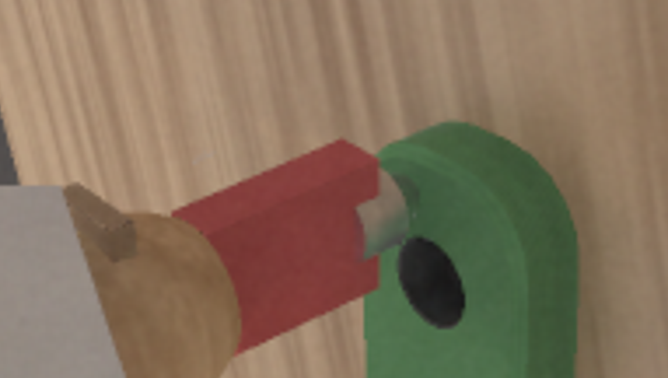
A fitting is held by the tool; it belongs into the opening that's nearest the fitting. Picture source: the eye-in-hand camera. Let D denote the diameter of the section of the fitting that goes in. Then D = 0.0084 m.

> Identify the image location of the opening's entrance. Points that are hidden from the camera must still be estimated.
(430, 283)
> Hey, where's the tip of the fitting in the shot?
(406, 193)
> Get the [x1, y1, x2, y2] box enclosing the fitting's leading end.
[392, 173, 420, 213]
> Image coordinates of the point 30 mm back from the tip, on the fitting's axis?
(154, 307)
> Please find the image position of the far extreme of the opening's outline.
(405, 293)
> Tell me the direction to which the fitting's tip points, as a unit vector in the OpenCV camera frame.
[0.84, -0.39, 0.38]
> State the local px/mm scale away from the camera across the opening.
5.9
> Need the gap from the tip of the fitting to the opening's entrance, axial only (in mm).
0.1 mm
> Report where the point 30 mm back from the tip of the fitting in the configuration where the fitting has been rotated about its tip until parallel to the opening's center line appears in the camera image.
(153, 306)
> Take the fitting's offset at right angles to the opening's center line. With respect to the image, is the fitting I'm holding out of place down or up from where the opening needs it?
up
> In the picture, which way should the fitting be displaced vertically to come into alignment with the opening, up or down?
Down
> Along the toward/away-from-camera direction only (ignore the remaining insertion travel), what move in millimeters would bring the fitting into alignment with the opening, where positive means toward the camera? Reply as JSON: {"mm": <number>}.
{"mm": -2.8}
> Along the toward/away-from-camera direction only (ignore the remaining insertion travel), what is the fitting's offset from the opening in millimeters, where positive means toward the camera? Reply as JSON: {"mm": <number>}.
{"mm": 2.8}
